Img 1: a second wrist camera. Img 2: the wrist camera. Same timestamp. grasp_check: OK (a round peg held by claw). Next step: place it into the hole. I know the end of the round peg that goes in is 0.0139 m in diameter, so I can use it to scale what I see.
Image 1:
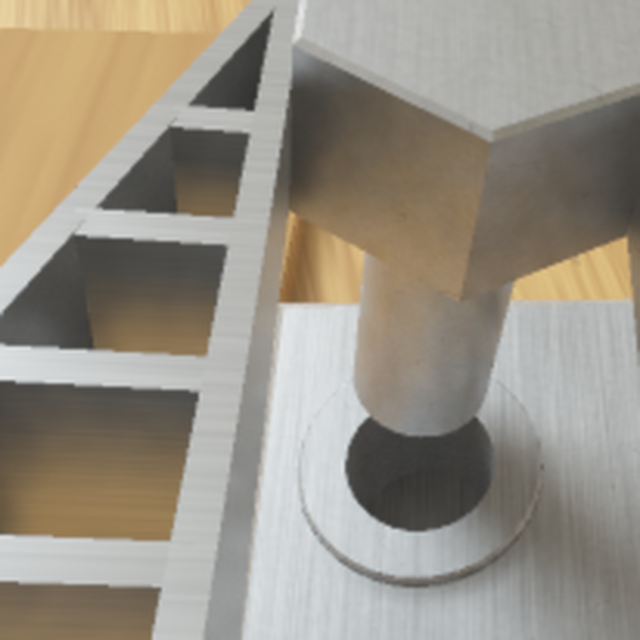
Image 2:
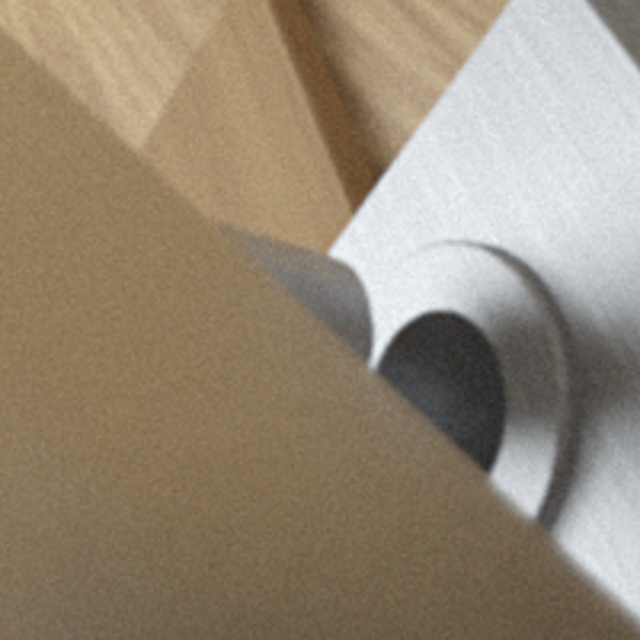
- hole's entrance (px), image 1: (420, 460)
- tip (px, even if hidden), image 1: (419, 386)
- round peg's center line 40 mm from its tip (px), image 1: (467, 105)
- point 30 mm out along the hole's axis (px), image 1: (403, 293)
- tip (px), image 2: (325, 352)
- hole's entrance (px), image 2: (429, 415)
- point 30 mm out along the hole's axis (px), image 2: (40, 370)
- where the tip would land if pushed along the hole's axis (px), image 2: (406, 362)
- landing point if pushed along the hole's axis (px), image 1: (422, 419)
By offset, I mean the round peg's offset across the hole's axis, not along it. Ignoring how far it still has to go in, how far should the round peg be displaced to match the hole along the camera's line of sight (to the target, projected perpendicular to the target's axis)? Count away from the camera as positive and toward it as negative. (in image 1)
-5 mm
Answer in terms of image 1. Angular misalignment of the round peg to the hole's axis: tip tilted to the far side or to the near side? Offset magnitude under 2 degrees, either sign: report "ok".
ok
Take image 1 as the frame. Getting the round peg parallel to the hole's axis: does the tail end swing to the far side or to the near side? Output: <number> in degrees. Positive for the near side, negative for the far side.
+1
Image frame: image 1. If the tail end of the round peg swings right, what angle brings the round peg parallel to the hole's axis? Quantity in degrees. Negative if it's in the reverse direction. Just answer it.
-8
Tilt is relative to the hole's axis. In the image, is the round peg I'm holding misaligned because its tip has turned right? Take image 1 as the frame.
No
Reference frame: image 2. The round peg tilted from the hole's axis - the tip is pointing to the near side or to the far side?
far side
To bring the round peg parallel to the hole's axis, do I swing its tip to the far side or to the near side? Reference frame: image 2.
near side
